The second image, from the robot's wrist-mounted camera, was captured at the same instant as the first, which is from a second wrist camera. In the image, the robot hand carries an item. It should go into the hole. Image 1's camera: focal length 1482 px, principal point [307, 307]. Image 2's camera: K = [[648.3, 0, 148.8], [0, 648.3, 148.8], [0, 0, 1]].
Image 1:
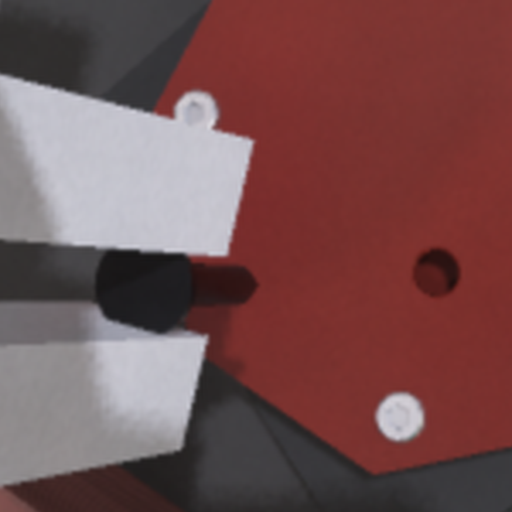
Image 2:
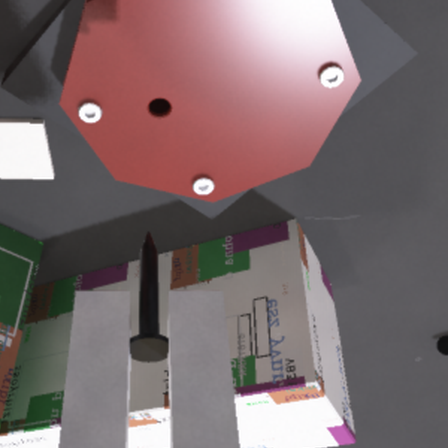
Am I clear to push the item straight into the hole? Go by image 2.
No. Tilt the item's rear end 5° toward the camera, pivoting on its leading end. Move the item 3 mm right and 2 mm away from the camera. Then push it straight in.
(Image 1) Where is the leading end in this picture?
[256, 284]
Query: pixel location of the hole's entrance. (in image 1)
[434, 272]
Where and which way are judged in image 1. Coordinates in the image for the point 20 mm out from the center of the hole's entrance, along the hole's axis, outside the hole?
[382, 268]
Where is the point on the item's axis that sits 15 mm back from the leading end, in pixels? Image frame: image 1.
[197, 285]
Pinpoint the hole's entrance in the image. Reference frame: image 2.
[159, 108]
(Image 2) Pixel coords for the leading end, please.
[148, 232]
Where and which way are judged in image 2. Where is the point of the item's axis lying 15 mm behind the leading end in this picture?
[149, 295]
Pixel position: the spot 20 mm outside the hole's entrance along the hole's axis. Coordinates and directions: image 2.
[160, 156]
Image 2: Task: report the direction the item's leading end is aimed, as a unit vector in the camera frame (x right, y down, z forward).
[0.00, -0.68, 0.73]
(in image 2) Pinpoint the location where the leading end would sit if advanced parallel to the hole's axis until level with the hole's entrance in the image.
[148, 100]
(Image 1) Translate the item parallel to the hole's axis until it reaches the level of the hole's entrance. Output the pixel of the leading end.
[411, 290]
